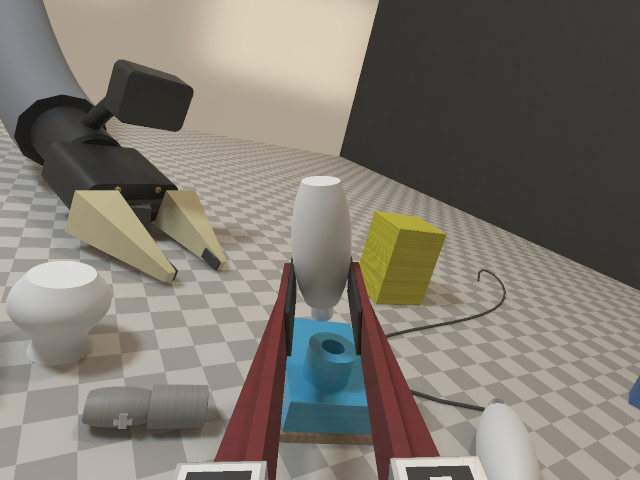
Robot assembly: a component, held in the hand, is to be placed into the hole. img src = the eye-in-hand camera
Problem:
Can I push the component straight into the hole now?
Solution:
No. Swing the component's top 13° right and 7° away from the camera, pivoting on its tip. Move the component 0.86 cm right and 0.12 cm toward the camera. Then slide it straight in.
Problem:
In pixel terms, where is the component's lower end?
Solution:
(322, 315)
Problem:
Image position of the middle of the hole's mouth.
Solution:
(333, 346)
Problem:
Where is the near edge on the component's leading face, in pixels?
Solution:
(320, 321)
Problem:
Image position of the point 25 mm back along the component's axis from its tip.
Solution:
(321, 265)
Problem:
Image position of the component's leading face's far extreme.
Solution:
(323, 310)
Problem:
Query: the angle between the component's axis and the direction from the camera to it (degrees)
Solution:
56
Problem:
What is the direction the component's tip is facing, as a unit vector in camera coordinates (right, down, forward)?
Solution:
[0.01, 0.92, 0.38]
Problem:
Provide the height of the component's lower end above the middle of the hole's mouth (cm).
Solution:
1.29
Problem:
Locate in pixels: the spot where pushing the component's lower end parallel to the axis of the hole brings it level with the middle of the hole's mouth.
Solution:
(315, 339)
